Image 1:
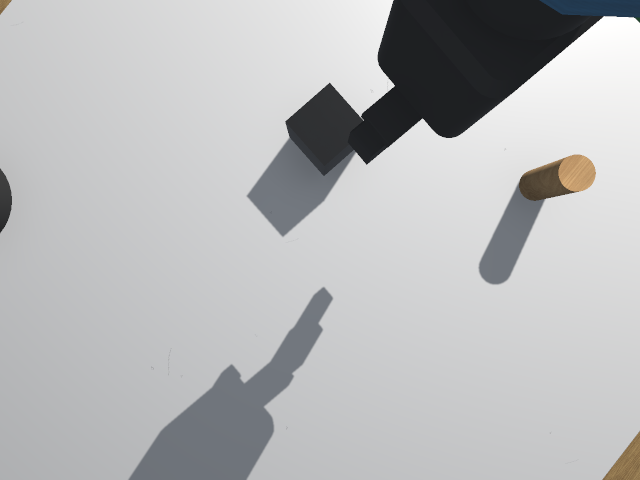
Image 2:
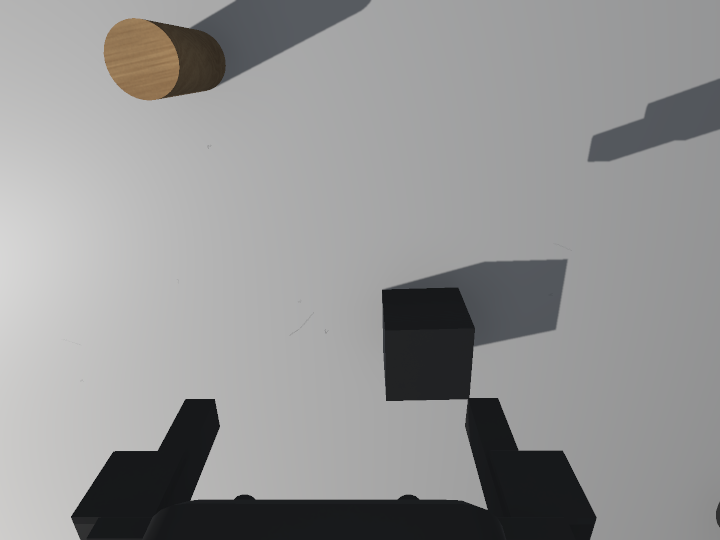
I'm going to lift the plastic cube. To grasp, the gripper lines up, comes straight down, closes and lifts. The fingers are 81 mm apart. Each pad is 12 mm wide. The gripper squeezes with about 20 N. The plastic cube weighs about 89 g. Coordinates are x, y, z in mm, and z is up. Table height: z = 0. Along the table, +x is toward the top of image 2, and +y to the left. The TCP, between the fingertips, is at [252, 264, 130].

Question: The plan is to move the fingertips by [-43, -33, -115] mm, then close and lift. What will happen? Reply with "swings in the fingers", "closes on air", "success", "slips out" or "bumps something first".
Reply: success
